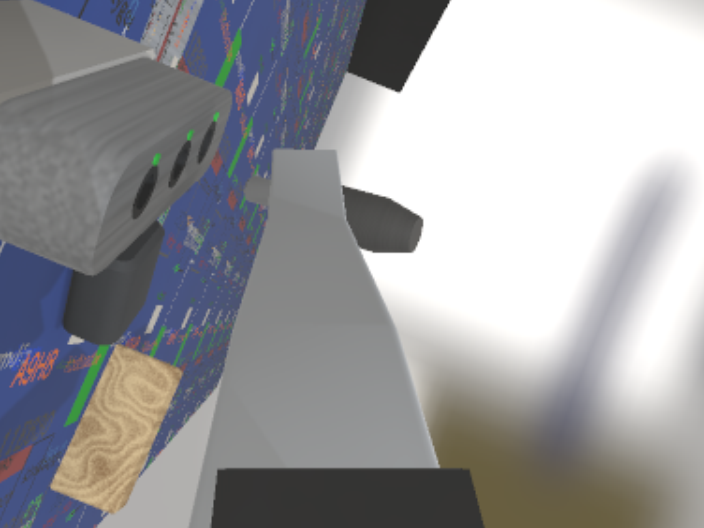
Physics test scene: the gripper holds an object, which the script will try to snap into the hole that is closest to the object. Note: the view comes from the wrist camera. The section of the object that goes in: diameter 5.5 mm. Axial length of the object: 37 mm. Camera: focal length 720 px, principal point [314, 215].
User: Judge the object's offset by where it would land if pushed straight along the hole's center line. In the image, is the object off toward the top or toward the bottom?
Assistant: Bottom
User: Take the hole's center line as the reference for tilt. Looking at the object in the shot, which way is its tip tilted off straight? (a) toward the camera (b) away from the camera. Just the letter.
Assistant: b
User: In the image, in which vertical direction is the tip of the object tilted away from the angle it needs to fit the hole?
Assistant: Down
